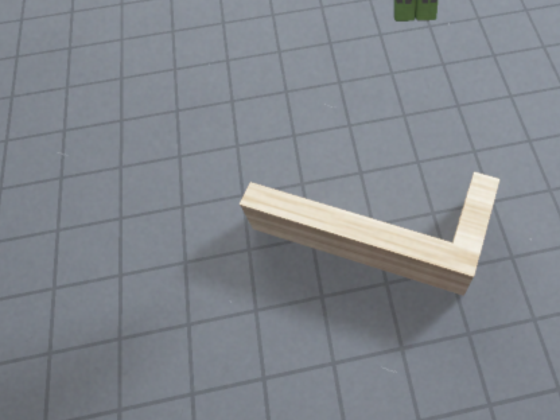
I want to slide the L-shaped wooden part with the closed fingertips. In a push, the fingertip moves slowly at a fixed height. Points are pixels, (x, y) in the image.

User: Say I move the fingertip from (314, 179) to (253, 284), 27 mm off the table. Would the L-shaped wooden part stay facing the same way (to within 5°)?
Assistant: No
